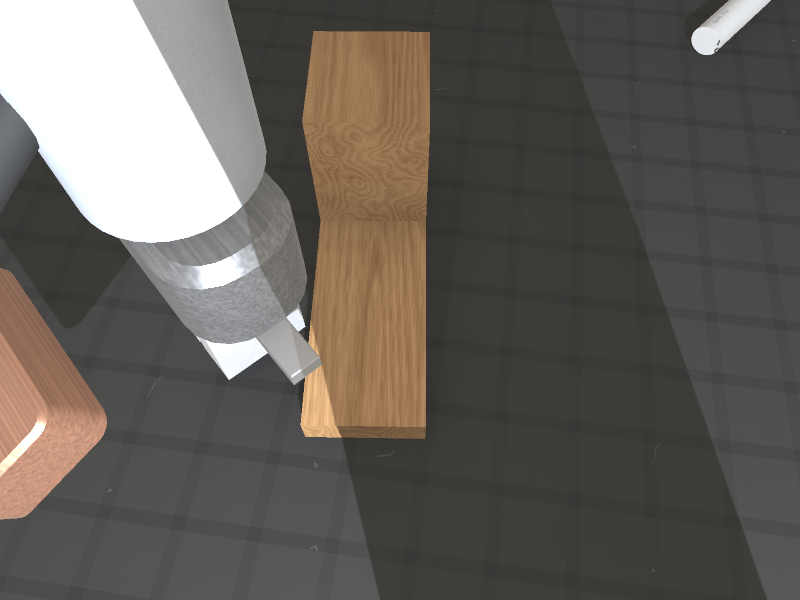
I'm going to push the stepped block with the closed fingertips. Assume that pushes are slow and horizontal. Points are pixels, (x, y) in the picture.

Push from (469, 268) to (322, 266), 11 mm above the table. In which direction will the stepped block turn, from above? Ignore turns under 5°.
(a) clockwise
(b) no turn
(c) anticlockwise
a
